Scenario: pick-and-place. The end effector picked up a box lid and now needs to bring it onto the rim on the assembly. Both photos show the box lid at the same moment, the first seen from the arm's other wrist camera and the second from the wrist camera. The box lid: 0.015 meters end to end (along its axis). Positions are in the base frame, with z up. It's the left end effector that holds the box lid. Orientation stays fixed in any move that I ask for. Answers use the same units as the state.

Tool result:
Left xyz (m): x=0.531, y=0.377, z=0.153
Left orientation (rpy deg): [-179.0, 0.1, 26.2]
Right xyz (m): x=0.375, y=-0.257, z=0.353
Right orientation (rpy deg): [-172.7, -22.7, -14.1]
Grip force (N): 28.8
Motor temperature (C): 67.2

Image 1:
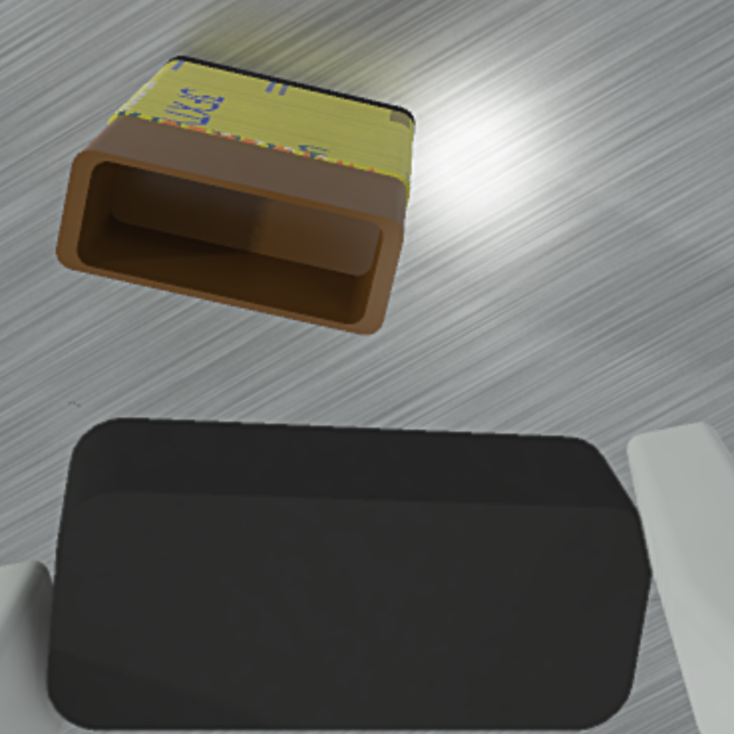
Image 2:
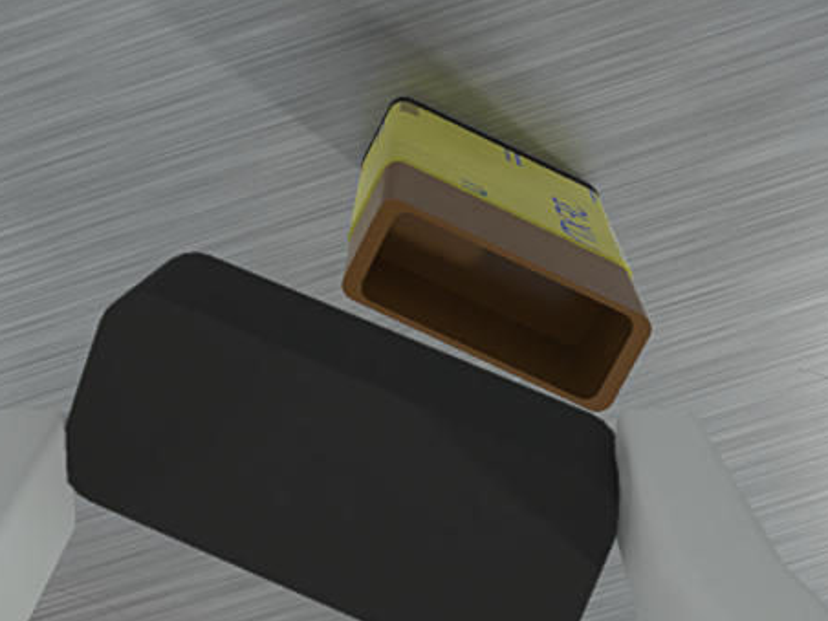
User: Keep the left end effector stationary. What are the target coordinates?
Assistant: x=0.531, y=0.377, z=0.153
